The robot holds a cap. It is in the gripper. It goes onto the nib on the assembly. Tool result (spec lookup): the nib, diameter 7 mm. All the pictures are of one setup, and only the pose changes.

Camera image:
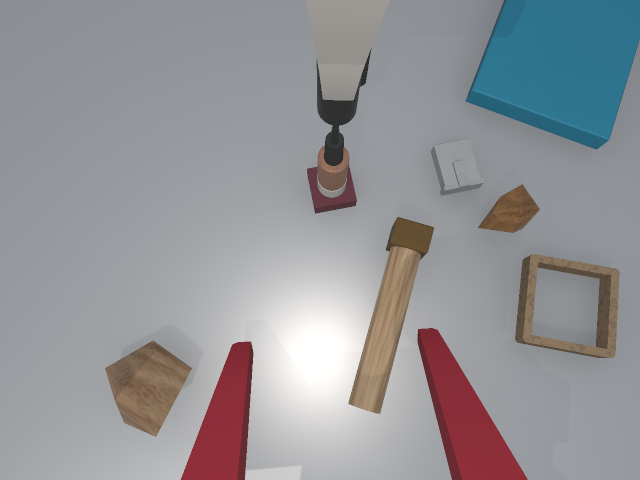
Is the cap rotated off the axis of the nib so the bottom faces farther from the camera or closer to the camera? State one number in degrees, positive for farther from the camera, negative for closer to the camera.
0.0
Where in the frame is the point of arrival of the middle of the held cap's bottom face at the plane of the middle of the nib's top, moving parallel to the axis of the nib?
[335, 126]

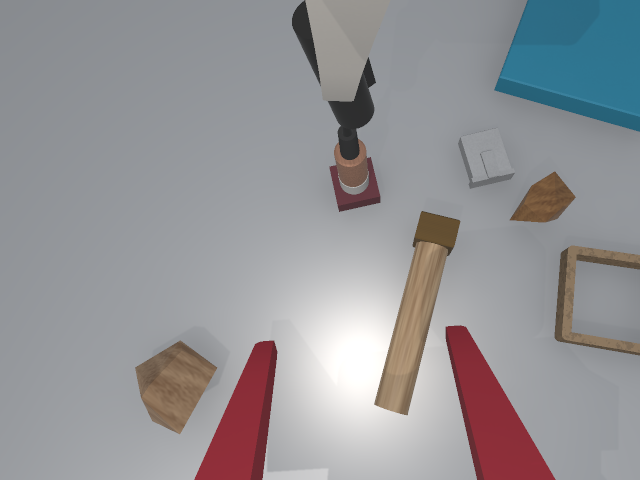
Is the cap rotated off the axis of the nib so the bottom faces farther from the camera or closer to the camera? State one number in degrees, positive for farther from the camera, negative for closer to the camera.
-2.9
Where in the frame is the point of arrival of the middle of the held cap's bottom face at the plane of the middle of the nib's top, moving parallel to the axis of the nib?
[356, 127]

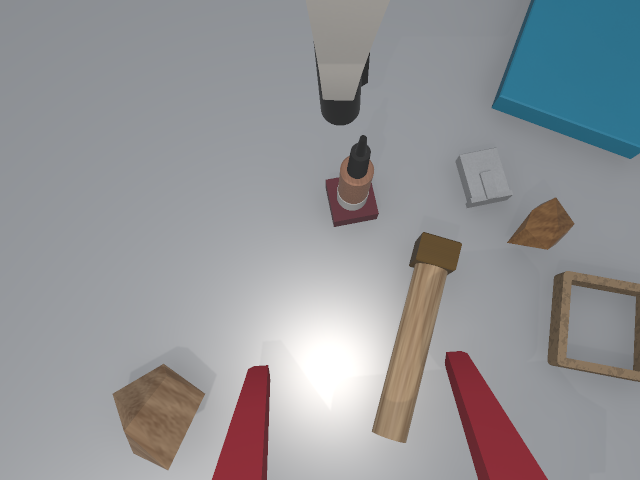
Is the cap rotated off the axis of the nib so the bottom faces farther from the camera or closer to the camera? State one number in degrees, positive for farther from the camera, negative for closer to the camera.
0.4
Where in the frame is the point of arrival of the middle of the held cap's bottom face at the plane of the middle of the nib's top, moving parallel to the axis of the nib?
[340, 111]

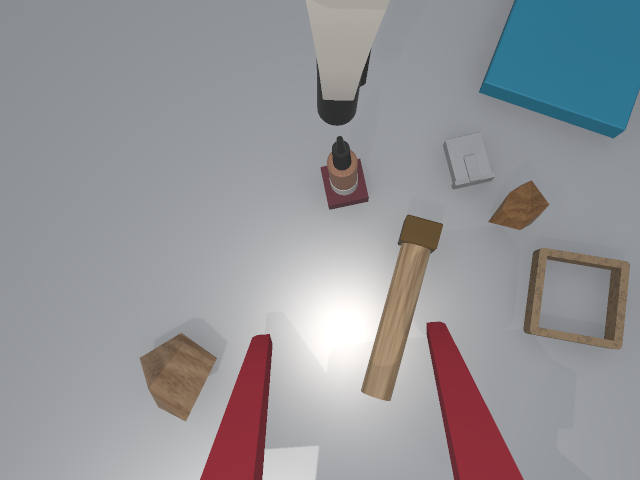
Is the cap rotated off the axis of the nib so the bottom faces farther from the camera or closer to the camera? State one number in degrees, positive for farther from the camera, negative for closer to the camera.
-4.3
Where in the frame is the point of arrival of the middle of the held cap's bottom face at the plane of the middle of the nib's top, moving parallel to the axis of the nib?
[339, 131]

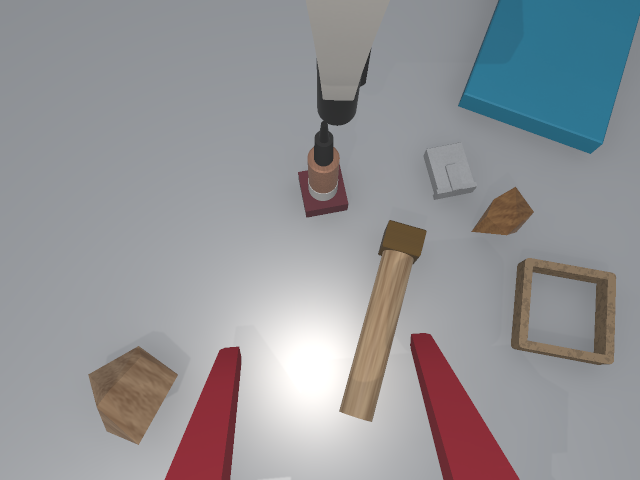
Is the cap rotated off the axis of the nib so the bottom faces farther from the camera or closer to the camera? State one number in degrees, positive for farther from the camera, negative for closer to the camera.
2.3
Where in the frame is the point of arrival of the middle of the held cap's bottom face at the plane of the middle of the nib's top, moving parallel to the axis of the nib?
[335, 124]

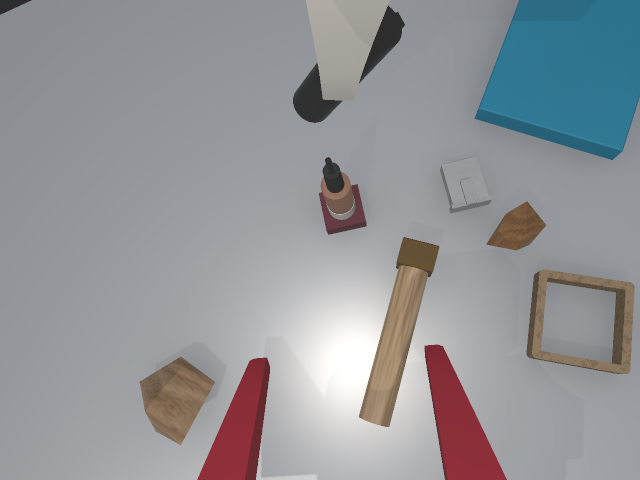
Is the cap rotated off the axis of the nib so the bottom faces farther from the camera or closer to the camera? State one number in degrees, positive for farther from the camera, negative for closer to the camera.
10.0
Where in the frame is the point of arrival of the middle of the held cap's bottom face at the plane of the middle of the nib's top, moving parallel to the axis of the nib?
[322, 143]

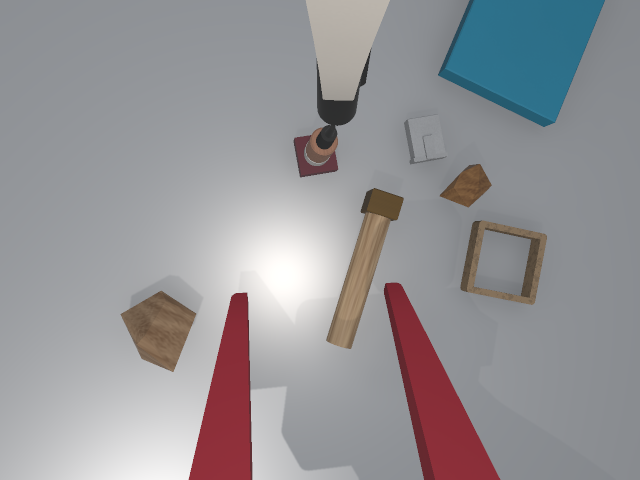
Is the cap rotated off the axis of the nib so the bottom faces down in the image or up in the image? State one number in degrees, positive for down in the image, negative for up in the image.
13.2
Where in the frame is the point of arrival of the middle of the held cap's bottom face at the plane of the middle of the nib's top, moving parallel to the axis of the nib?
[322, 133]

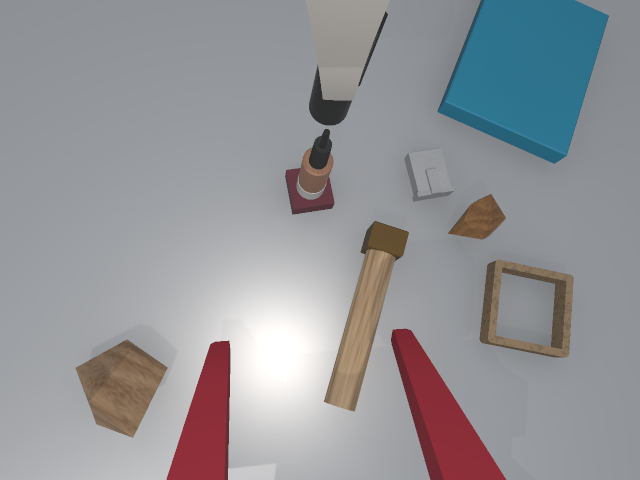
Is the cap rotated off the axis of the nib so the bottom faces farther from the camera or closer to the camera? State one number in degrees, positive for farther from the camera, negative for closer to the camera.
-0.4
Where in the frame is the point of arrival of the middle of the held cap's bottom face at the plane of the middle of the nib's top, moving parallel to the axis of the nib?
[321, 131]
